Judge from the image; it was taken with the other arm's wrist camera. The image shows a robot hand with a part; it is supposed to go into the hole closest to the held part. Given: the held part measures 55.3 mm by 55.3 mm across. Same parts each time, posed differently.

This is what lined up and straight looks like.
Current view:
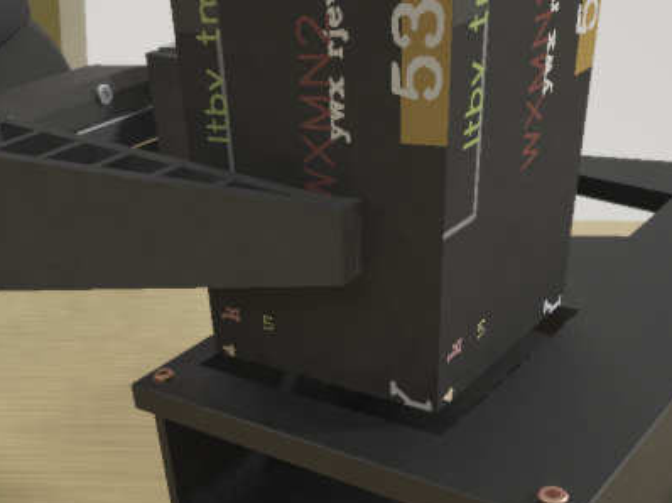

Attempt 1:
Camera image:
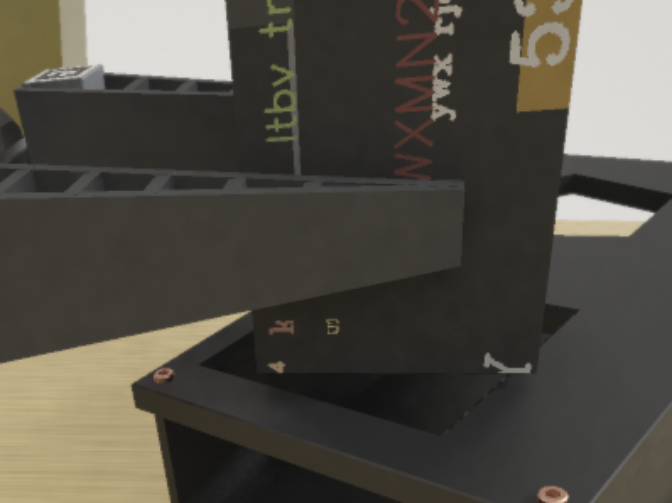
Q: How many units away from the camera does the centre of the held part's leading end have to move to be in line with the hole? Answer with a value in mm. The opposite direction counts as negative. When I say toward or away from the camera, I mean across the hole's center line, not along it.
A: -4
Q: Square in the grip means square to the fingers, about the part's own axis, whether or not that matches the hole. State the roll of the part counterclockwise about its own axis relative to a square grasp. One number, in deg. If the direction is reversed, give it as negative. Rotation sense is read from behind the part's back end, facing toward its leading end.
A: 0
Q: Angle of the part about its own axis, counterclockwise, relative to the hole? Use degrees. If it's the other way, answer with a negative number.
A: 29
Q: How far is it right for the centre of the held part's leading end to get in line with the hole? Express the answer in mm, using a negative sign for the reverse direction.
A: -2

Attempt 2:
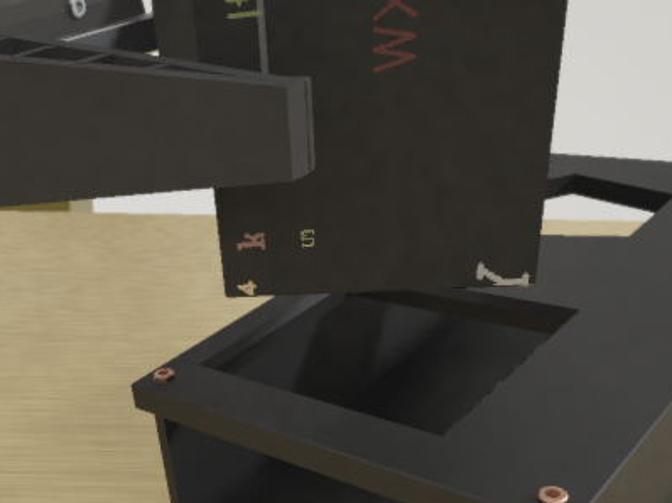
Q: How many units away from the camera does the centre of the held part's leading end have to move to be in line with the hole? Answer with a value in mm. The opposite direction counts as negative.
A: 3
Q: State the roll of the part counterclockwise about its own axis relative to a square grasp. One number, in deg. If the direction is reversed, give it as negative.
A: 31
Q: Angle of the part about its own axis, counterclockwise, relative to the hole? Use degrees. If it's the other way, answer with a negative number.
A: 31
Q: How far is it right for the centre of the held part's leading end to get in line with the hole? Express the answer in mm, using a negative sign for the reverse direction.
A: 2

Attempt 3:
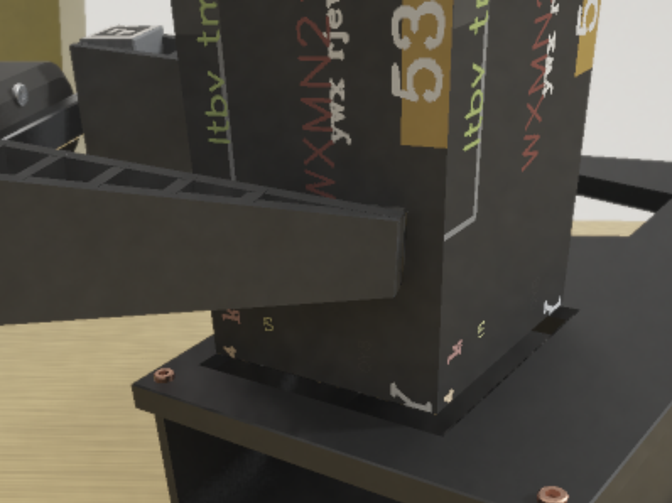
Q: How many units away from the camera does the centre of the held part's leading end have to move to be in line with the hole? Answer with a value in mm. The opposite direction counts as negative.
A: 0
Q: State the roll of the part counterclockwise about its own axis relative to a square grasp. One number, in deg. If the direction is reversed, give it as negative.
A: -16
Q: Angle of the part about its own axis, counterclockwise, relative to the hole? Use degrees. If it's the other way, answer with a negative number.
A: 0
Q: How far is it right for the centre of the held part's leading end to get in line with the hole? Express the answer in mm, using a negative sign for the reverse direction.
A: 0

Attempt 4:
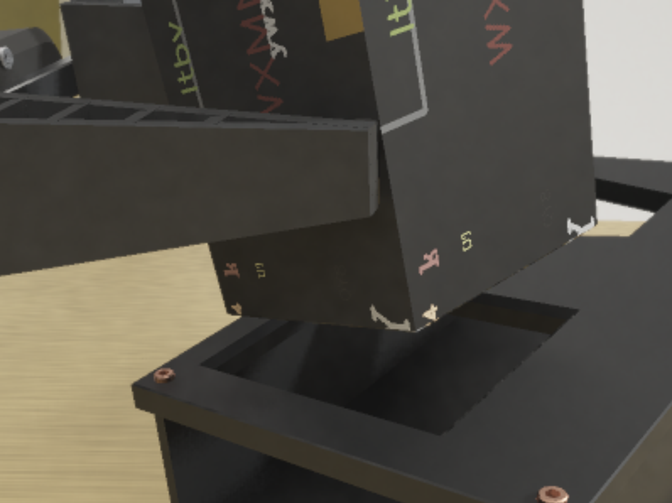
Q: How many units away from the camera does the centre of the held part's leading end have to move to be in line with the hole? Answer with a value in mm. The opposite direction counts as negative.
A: 1
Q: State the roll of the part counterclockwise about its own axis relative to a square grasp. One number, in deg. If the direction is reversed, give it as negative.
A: -25
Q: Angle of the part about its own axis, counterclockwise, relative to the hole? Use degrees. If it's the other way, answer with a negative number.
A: -10
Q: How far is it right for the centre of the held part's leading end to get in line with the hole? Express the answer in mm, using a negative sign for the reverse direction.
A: -3

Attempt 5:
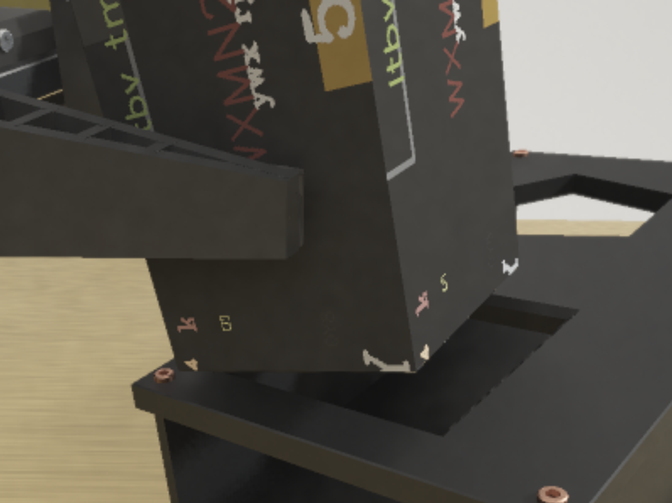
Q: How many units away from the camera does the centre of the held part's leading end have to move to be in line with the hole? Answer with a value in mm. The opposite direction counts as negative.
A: 6
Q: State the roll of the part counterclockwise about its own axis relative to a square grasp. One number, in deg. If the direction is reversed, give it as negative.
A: 0
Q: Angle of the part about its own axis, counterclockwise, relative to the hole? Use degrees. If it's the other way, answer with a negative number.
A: 7
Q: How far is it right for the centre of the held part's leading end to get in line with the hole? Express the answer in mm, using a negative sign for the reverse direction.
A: 8

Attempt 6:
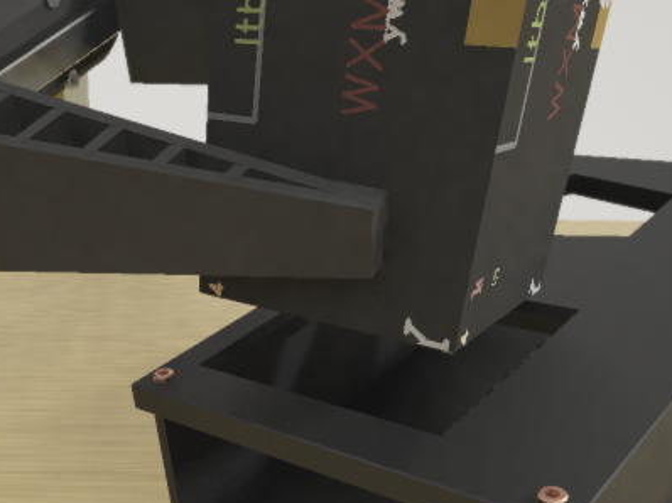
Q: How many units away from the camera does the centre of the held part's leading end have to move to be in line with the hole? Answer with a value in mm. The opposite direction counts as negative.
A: 2
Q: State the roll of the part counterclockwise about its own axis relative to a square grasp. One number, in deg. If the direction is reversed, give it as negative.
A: -1
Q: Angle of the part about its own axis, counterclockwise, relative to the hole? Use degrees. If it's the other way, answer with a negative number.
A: 7
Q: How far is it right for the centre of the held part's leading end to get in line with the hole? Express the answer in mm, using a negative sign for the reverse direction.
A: 3

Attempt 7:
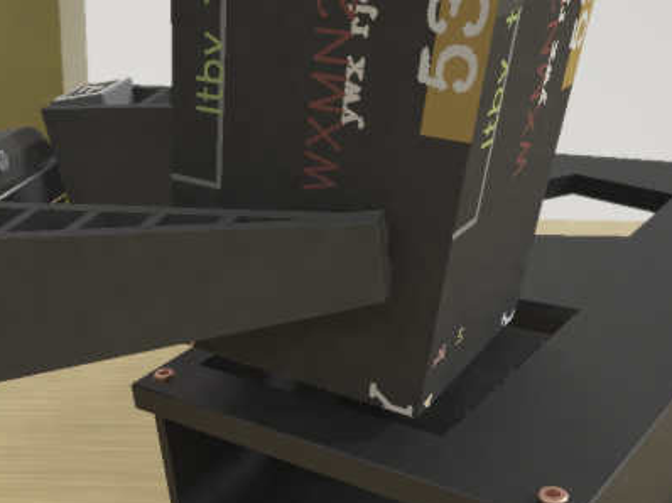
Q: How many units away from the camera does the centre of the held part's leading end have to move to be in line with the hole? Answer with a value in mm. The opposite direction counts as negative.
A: 6
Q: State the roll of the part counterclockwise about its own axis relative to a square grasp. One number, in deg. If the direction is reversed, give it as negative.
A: -11
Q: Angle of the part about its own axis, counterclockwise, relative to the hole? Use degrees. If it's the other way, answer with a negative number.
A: 7
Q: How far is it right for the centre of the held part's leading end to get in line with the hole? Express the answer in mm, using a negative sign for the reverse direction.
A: 9
